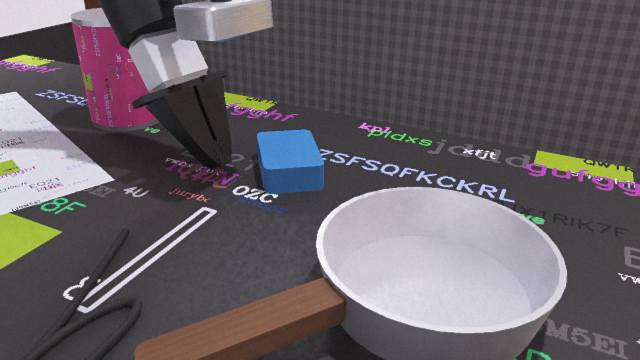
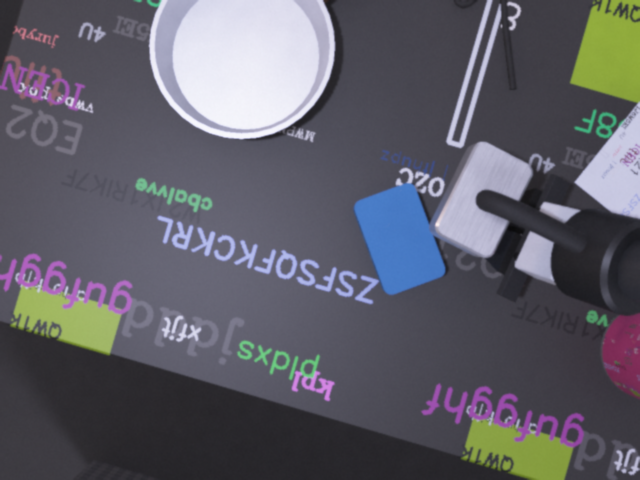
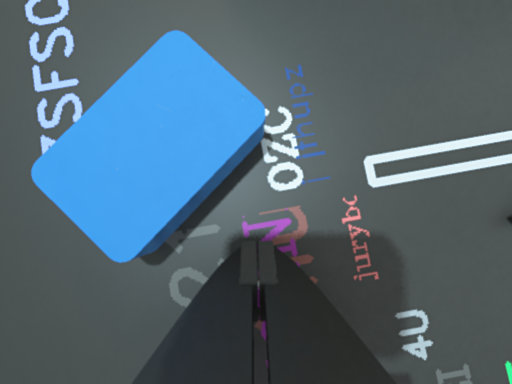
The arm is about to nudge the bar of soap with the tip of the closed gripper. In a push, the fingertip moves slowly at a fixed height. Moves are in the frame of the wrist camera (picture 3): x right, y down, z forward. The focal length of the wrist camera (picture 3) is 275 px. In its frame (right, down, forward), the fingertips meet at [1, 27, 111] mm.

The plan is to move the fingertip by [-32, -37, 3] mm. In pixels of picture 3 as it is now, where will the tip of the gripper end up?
[179, 167]

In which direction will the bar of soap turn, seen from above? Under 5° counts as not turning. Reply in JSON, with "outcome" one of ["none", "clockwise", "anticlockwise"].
{"outcome": "none"}
